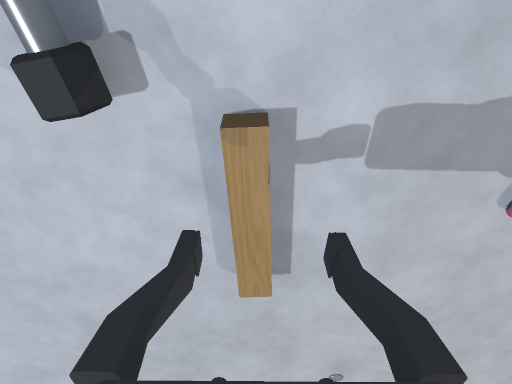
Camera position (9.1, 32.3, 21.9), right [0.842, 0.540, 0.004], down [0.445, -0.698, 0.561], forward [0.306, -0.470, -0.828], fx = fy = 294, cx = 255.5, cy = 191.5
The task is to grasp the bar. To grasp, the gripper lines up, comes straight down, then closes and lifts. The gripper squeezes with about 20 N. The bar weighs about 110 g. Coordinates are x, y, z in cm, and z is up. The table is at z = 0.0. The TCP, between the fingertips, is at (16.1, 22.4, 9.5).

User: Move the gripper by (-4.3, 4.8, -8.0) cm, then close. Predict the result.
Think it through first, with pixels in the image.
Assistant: Open fingertips: (193, 91) and (299, 94)
Their height above the table: 1.5 cm
Way in: clear.
Between the pads: nothing. They close 0.8 cm to the side of it.
Answer: The fingers miss it, and close on air.

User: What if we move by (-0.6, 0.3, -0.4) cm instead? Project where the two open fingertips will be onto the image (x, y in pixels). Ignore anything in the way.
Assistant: (195, 231) and (320, 233)

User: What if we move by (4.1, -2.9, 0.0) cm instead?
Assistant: (237, 294) and (344, 295)

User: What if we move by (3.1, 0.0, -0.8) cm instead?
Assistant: (247, 253) and (360, 255)

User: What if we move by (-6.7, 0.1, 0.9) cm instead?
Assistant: (74, 200) and (224, 202)
